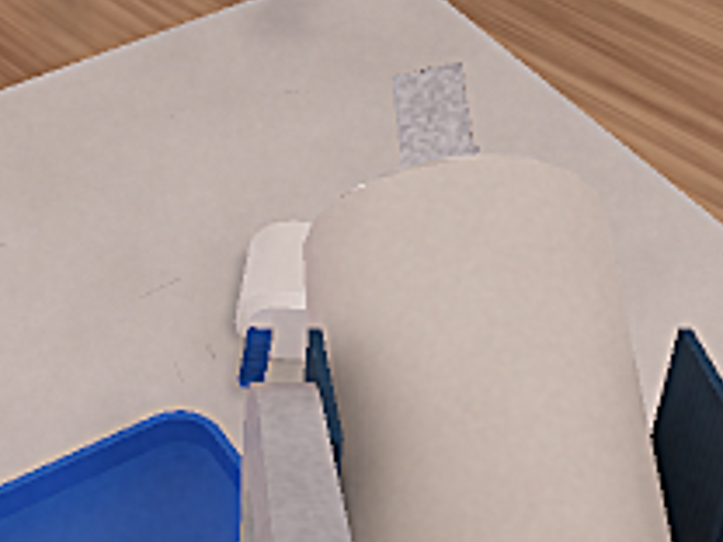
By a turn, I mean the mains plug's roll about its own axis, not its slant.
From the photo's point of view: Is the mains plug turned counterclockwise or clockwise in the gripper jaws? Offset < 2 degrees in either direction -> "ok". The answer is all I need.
Counterclockwise
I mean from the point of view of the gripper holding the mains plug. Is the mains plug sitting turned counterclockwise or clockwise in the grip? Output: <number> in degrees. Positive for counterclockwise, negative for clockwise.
19.2
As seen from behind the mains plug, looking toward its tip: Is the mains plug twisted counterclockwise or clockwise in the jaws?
Counterclockwise
